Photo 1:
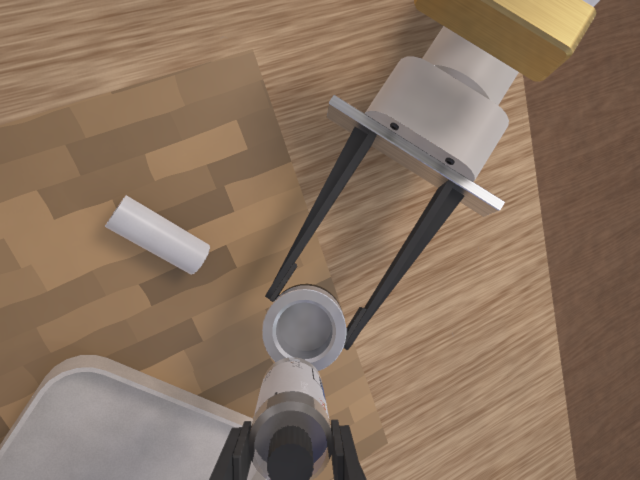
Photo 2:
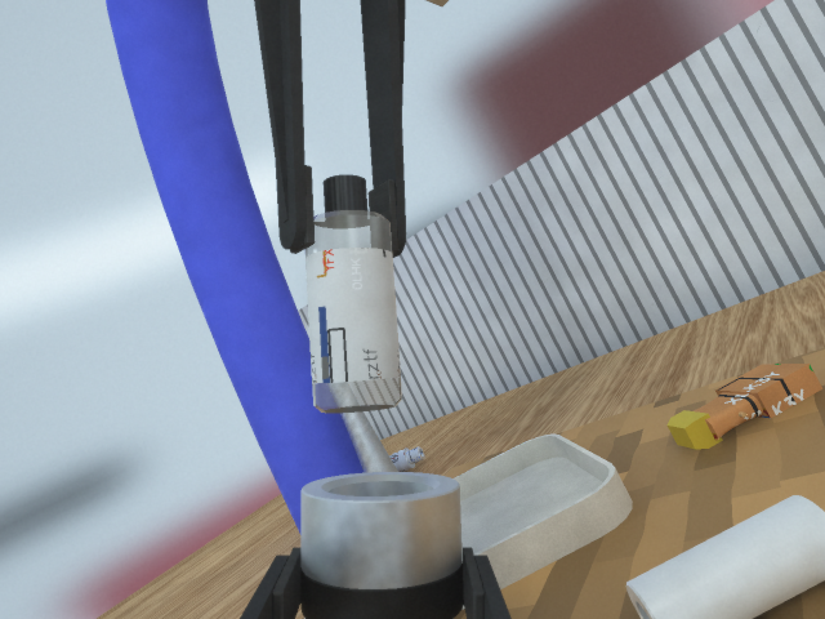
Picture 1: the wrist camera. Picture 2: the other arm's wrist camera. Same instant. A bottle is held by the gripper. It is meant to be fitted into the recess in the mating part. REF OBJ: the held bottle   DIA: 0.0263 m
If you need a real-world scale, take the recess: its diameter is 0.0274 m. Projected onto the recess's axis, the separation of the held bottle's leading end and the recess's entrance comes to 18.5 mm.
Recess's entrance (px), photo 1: (304, 331)
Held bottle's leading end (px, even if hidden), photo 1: (292, 386)
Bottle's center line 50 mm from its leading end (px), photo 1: (291, 436)
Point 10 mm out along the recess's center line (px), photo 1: (303, 336)
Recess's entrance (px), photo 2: (381, 484)
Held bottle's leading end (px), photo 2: (358, 408)
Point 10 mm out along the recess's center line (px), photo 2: (380, 444)
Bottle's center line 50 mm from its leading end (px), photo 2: (348, 243)
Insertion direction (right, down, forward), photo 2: [0.02, 0.99, -0.12]
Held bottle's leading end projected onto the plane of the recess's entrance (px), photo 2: (359, 472)
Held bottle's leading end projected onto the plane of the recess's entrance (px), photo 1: (294, 373)

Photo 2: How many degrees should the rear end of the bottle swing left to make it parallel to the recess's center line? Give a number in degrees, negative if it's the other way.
-3

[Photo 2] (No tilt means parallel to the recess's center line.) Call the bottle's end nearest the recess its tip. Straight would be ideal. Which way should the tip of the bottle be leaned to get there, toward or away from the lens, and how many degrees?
Toward the lens, 2°

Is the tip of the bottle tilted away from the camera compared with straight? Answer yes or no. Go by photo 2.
yes

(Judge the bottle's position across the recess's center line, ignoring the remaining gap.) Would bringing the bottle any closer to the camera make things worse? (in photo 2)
No

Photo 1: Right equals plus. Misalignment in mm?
-4.5 mm
